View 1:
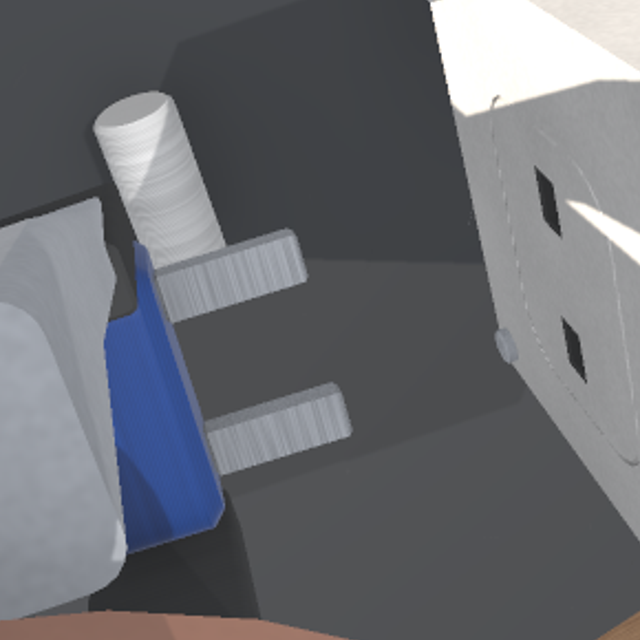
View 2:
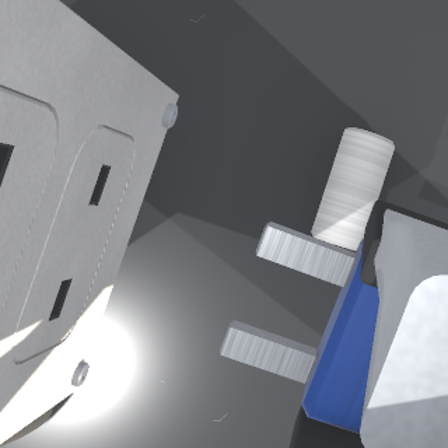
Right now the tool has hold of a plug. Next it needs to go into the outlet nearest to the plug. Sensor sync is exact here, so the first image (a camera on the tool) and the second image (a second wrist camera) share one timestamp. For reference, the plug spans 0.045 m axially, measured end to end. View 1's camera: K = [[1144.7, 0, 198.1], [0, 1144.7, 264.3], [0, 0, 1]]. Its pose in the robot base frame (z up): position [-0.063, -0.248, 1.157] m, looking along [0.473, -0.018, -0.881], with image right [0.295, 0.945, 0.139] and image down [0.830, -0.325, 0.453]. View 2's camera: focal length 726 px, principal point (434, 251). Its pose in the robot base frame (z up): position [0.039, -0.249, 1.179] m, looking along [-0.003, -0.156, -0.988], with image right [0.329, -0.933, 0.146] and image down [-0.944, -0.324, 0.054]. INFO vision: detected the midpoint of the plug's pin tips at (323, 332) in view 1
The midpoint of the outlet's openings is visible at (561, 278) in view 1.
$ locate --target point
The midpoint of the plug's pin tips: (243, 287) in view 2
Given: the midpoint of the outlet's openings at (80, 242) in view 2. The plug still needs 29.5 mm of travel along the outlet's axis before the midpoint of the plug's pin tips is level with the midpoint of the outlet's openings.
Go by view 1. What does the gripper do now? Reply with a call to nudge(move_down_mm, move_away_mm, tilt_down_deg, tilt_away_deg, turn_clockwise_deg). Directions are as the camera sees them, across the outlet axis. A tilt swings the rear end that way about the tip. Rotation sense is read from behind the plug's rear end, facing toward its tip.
nudge(3.4, -5.7, 2, 1, 13)
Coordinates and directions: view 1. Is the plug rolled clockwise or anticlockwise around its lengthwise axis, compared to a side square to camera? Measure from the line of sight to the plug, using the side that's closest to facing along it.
Clockwise
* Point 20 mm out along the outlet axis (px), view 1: (407, 331)
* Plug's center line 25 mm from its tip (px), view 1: (138, 389)
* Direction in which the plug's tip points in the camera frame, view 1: [0.95, -0.30, -0.01]
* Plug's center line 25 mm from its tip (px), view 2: (361, 330)
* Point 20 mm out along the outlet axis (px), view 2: (188, 277)
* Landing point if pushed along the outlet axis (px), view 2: (92, 239)
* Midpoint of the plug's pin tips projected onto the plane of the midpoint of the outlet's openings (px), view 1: (540, 257)
